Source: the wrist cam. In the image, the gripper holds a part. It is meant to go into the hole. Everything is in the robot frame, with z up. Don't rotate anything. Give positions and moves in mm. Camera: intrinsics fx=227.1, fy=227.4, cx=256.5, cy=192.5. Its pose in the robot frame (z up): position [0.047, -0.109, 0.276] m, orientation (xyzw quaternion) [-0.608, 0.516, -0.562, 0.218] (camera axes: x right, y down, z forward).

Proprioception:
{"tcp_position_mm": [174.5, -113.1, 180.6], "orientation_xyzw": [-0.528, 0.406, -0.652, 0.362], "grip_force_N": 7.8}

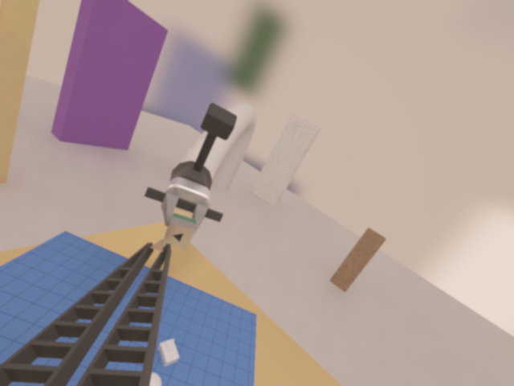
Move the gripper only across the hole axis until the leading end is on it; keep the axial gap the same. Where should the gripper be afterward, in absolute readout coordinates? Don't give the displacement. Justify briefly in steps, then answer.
Now at [174.5, -113.1, 180.6]
Move by [0.9, -11.2, 7.5]
x: 174.5 + 0.9 = 175.4
y: -113.1 - 11.2 = -124.3
z: 180.6 + 7.5 = 188.1
=> [175.4, -124.3, 188.1]
